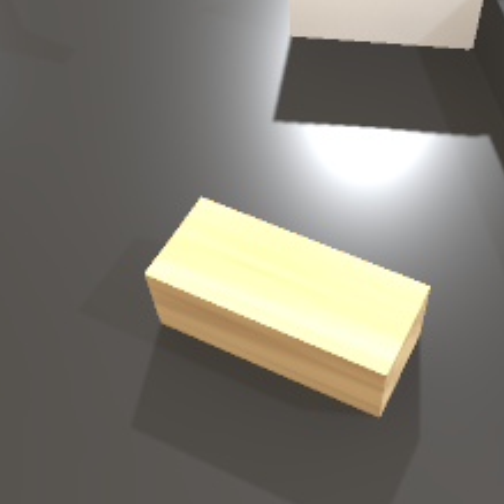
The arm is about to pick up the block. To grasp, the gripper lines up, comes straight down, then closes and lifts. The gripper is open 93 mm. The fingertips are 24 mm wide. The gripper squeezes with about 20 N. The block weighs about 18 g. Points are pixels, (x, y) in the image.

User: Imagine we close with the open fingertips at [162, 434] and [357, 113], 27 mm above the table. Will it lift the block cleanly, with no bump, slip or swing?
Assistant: No
